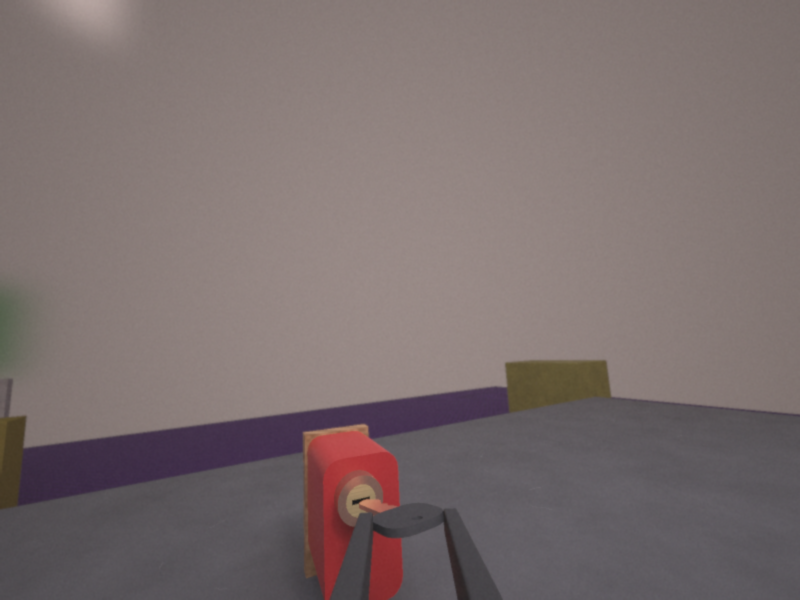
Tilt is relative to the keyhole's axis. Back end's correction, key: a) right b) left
b
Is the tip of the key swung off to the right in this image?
No.
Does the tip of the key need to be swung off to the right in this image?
Yes.
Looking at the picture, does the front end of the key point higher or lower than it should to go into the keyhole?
lower
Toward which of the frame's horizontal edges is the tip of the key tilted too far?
Toward the bottom edge
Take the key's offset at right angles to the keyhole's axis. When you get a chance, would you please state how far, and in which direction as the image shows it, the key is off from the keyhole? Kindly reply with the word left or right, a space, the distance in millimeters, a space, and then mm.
left 0.8 mm
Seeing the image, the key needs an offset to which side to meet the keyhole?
The right
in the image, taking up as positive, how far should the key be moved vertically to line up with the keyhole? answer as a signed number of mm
-2.6 mm
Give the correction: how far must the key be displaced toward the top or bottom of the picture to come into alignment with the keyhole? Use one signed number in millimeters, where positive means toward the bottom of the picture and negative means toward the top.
+2.6 mm
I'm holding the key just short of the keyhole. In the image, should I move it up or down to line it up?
down
